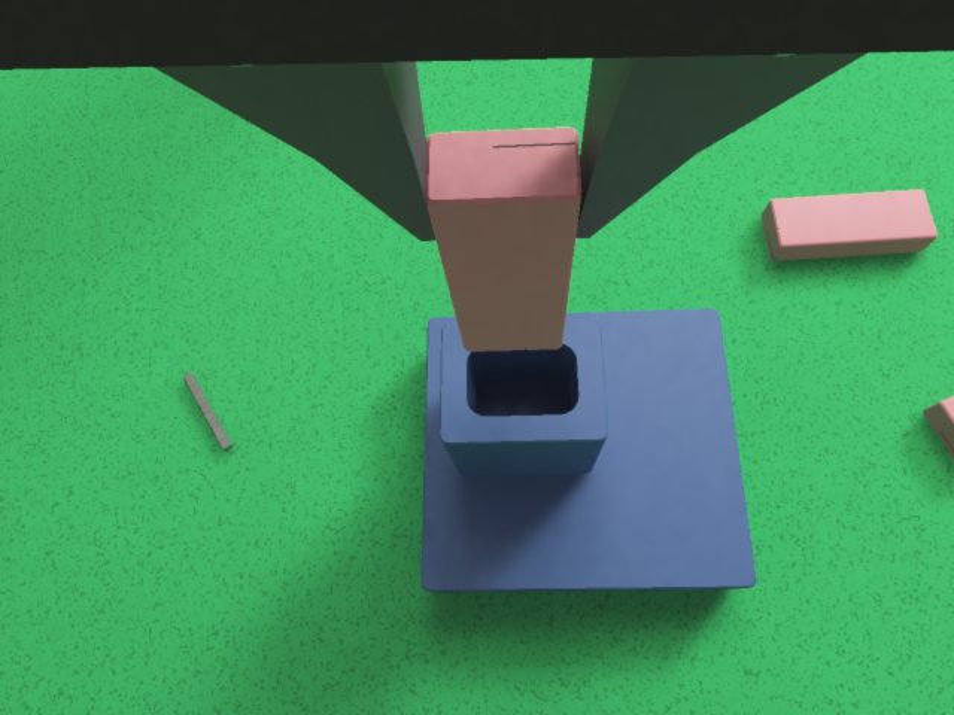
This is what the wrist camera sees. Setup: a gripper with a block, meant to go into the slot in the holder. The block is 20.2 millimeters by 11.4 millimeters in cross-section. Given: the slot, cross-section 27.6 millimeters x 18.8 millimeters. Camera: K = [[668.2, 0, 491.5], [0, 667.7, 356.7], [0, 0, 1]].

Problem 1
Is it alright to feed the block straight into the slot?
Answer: Yes. It's lined up and straight, so guide it straight in.
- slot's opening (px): [522, 379]
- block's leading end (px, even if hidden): [512, 325]
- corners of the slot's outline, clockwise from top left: [466, 345], [575, 342], [580, 414], [466, 417]
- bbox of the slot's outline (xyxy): [466, 342, 580, 417]
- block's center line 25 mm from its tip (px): [508, 268]
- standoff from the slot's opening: 30 mm
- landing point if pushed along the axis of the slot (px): [515, 372]
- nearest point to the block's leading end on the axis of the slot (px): [519, 333]
